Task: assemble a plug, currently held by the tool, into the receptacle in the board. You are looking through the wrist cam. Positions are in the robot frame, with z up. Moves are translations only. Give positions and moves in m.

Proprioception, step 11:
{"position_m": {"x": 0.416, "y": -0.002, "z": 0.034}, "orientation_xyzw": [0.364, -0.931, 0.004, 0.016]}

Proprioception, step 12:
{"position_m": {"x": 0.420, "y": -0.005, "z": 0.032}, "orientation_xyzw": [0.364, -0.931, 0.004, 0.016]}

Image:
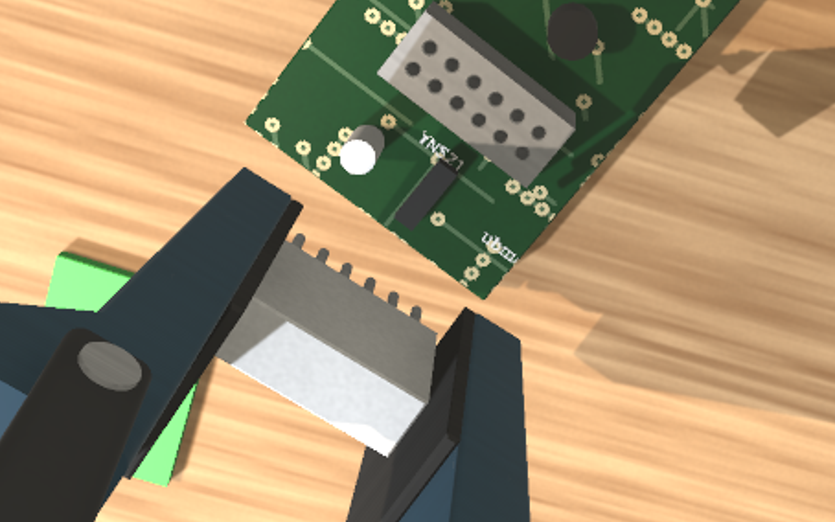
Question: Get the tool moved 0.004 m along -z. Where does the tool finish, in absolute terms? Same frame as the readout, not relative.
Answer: {"x": 0.420, "y": -0.005, "z": 0.028}
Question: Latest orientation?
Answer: [0.364, -0.931, 0.004, 0.016]
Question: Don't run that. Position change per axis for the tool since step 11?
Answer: {"x": 0.004, "y": -0.003, "z": -0.002}
